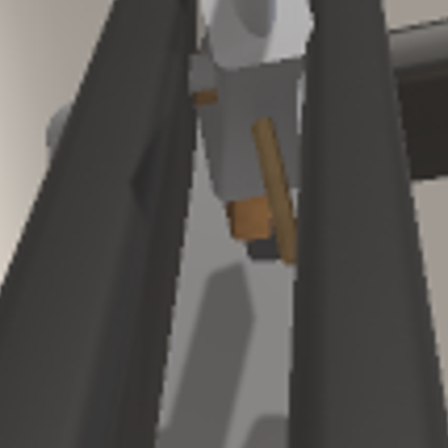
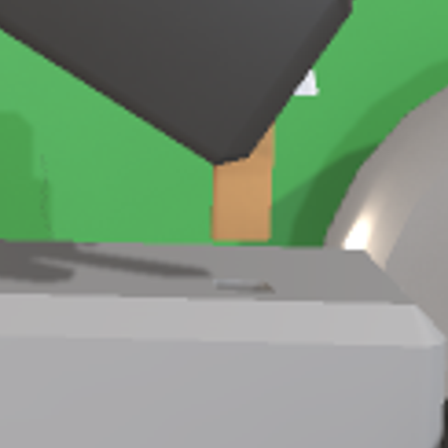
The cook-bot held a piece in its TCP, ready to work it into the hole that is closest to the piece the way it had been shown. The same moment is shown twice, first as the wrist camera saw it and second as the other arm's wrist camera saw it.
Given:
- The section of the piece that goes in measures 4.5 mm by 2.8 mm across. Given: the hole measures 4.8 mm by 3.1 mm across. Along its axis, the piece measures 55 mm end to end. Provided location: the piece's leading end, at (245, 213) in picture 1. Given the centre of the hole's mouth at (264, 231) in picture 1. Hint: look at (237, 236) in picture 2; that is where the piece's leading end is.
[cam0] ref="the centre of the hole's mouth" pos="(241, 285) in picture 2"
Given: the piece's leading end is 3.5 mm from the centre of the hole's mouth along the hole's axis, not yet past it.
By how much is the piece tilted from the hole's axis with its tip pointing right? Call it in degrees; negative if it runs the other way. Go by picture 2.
0
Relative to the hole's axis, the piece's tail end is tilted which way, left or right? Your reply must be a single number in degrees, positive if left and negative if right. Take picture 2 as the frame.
0
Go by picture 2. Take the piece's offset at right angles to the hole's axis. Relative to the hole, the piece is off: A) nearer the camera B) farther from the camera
B
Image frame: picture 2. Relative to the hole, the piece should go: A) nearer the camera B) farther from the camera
A
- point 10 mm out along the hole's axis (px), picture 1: (267, 159)
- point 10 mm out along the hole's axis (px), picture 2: (247, 158)
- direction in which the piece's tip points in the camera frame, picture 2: [-0.02, 1.00, 0.10]
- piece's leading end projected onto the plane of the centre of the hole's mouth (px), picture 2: (236, 280)
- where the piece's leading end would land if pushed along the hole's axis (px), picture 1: (245, 238)
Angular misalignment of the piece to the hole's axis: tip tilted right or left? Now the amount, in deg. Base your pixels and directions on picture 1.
0°
